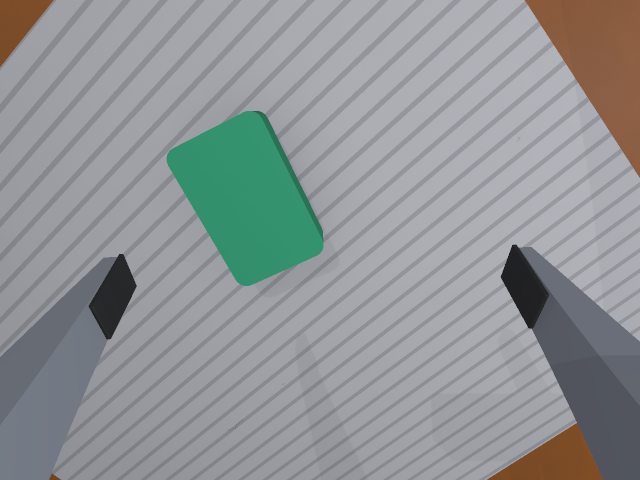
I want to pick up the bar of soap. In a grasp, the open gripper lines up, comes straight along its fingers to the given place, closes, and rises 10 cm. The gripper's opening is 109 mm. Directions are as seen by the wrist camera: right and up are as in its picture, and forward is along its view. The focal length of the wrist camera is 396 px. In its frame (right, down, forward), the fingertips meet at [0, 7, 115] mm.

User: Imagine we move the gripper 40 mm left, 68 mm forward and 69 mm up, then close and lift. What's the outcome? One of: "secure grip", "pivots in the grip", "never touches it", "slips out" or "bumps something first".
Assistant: never touches it

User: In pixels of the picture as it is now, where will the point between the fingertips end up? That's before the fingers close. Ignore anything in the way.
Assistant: [233, 106]

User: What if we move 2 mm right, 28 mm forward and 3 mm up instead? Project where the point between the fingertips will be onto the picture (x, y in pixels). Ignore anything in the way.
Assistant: [325, 251]

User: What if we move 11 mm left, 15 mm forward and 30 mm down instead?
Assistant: [285, 352]

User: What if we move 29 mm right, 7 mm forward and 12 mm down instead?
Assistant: [411, 302]

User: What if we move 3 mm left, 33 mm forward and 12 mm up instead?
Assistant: [311, 228]

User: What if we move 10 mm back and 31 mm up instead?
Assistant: [318, 151]

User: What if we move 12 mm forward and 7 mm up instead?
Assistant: [318, 242]

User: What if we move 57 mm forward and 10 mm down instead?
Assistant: [319, 280]

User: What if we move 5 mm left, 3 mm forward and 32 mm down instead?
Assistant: [303, 372]
